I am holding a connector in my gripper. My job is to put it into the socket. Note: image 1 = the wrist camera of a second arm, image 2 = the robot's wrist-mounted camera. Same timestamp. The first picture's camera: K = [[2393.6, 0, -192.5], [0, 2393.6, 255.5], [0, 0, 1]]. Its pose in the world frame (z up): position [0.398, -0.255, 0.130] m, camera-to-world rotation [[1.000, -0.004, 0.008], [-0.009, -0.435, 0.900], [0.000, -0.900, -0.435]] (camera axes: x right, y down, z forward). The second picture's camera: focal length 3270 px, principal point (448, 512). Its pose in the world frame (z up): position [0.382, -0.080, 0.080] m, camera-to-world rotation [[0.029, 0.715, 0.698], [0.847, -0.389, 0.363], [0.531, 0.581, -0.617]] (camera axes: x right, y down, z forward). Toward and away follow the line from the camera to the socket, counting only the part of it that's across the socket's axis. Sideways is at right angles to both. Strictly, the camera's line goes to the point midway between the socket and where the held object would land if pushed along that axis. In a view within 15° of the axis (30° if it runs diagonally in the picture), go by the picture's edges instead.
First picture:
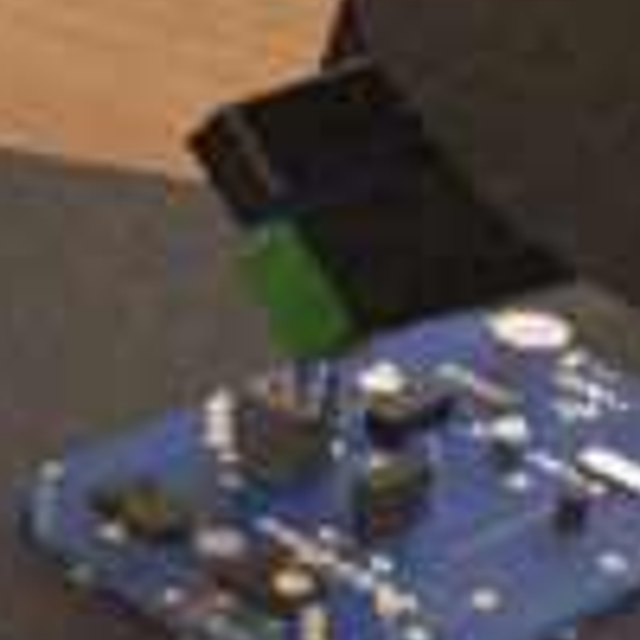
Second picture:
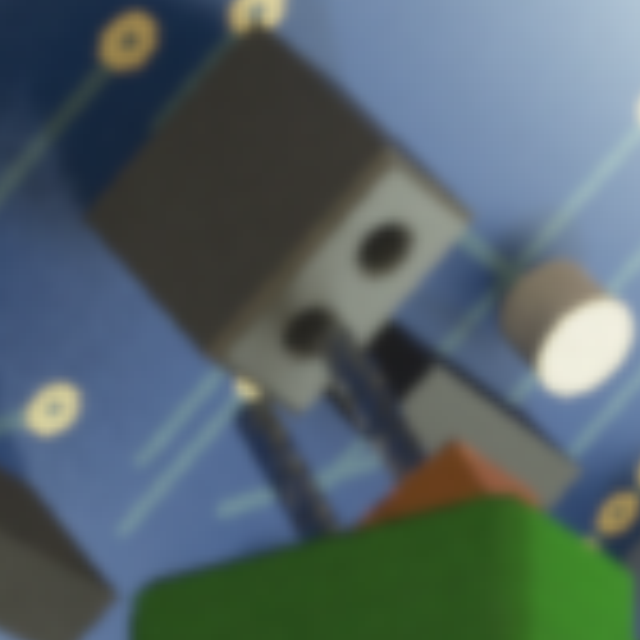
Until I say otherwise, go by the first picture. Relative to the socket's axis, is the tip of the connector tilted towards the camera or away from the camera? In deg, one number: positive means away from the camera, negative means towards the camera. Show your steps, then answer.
Tip at (312, 400)
10 mm back along its center line: (333, 319)
If it were straight, that would be at (321, 312)
The difference has a component of 4.5 px towards the camera
At about 4.53 px/mm, that's 4.5 / 4.53 = 1.0 mm
Its rear end leans asin(1.0 / 10) = 6° that way, so its tip points away from the camera
=> 6

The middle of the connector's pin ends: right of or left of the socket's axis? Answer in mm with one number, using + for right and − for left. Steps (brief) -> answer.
Tip at (312, 400), socket at (288, 393)
Gap along the axis ≈ 0.5 mm
Pushed straight in, it lands at (312, 405)
Its miss has a component of 25.1 px right
Scale that way ≈ 10.08 px/mm
Offset = 25.1 / 10.08 = 2.5 mm
=> 2.5

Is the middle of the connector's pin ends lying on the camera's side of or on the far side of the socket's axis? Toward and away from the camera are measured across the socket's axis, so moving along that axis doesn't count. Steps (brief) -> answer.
The first picture: tip at (312, 400), socket at (288, 393)
The second picture: tip at (292, 376), socket at (347, 291)
Let g be the gap along the axis, d the offset away from the first picture's camera, and s the offset to the right in the first picture
s ≈ 2.5 mm
In the first picture it looks -0.4 mm out along the axis: 0.88 g + 0.48 d = -0.4
In the second picture it looks -3.1 mm across the axis (right is positive): 0.73 d - 0.68 s = -3.1
Solving: g = 0.6 mm, d = -1.9 mm
=> camera's side
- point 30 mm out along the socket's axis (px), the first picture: (315, 121)
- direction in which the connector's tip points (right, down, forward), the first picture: [-0.09, 0.84, 0.54]
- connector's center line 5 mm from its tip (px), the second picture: (357, 485)
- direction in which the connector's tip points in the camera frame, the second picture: [-0.42, -0.69, 0.59]
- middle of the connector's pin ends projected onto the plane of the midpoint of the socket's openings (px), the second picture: (284, 367)

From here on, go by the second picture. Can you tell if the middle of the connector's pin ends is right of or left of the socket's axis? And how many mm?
3.1 mm left

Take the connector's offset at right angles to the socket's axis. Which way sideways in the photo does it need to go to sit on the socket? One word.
right
